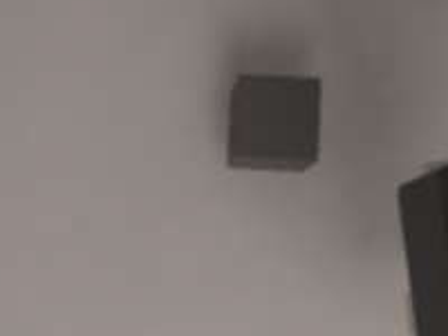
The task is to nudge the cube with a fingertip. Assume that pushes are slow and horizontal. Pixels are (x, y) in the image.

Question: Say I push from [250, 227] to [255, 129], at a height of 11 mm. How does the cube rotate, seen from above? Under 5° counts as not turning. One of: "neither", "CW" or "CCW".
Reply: CW
